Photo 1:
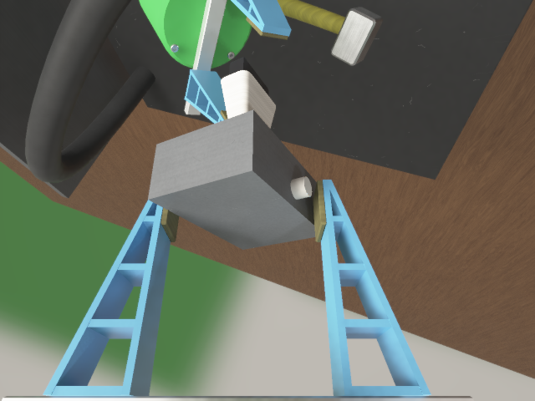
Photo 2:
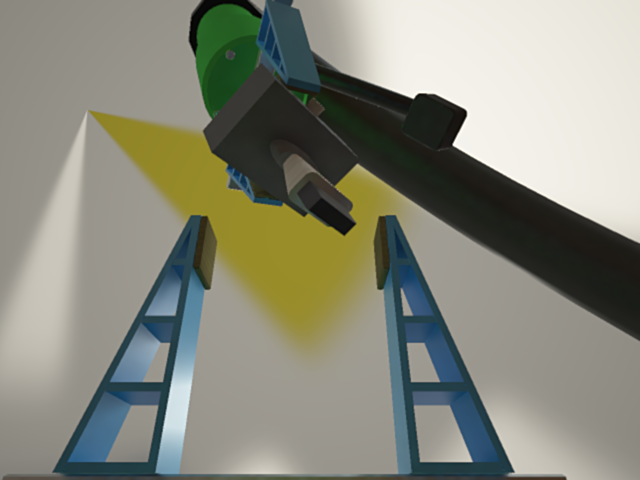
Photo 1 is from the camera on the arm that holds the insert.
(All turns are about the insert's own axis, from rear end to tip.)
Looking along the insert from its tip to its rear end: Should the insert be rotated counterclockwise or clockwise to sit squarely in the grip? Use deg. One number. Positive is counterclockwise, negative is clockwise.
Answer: +28
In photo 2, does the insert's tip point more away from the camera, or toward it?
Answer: toward
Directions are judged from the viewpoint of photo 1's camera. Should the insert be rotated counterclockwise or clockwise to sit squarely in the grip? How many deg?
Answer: 28° clockwise
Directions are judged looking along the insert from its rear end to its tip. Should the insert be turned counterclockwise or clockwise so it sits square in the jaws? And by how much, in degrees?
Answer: 28° clockwise
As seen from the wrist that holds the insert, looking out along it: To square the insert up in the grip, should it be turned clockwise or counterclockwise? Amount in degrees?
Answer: 28° clockwise
